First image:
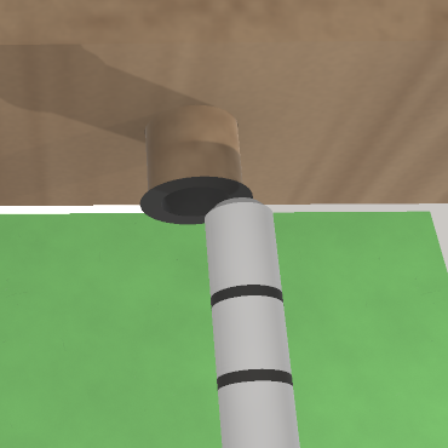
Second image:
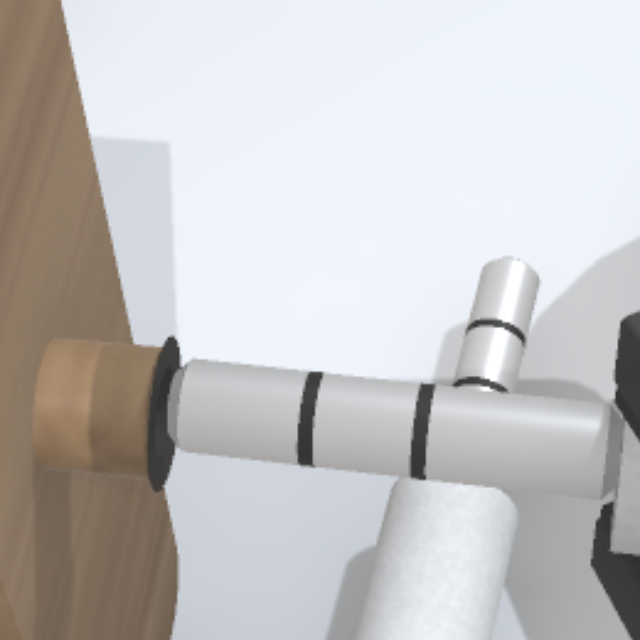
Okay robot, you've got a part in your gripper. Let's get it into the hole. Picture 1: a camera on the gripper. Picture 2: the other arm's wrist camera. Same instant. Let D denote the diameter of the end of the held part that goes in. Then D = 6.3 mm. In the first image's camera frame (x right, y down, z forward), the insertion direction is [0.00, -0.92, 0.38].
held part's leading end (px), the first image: x=237, y=208
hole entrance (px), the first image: x=195, y=201
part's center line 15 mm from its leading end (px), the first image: x=252, y=361
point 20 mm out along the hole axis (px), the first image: x=209, y=406
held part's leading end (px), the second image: x=174, y=403
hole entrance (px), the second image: x=164, y=413
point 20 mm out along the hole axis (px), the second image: x=451, y=440
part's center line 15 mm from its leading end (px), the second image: x=394, y=428
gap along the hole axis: 0.14 cm
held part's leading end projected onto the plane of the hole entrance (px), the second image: x=154, y=401
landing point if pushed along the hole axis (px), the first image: x=236, y=195
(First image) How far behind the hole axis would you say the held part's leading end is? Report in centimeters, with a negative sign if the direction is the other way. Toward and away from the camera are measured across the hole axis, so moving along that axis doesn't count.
-0.07
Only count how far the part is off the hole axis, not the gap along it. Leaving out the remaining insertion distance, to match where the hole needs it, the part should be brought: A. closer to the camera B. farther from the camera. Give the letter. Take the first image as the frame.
B
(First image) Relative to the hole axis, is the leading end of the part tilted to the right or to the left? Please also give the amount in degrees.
0°
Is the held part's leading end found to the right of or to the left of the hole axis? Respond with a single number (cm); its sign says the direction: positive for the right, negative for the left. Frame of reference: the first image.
0.39
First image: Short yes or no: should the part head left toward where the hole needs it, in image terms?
Yes
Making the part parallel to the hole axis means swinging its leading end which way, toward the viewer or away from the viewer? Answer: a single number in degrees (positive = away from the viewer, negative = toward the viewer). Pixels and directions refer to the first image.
-1
